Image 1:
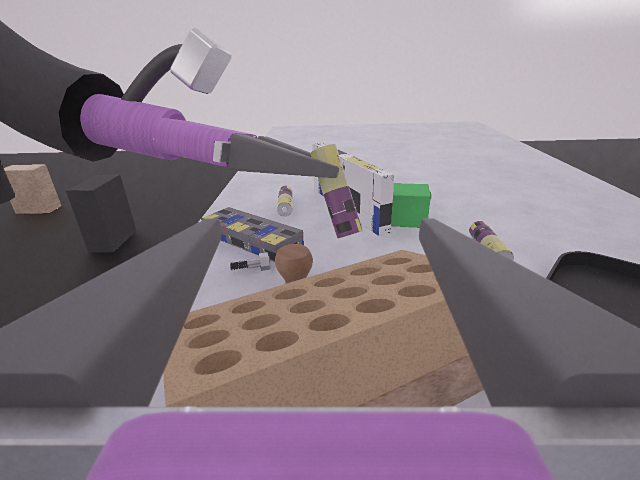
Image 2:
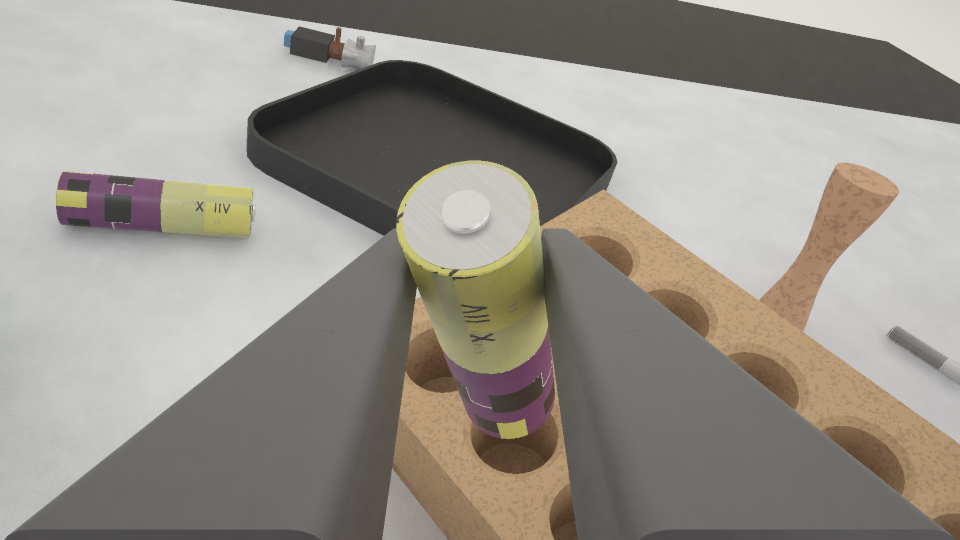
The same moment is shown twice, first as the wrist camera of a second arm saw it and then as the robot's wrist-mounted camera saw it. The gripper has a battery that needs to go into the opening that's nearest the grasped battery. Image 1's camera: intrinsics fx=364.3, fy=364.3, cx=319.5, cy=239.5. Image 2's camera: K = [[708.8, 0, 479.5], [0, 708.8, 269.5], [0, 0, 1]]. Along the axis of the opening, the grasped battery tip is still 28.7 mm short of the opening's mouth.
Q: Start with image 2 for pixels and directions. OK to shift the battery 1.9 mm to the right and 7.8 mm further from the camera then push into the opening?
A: No. Swing the battery's rear end 6° to the right and 11° further from the camera, pivoting on its tip. Then make that move, and slide it straight in.
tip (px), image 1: (350, 234)
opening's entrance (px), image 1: (364, 269)
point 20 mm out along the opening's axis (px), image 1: (360, 245)
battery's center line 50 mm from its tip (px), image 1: (330, 173)
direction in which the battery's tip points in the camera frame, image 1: [0.30, 0.95, 0.03]
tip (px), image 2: (509, 394)
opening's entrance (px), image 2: (514, 429)
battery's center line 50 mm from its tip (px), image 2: (482, 283)
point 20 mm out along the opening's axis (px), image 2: (517, 387)
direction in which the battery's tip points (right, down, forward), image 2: [0.12, 0.52, 0.84]
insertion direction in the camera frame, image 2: [0.00, 0.68, 0.74]
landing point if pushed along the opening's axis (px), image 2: (505, 455)
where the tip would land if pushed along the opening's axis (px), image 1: (355, 269)
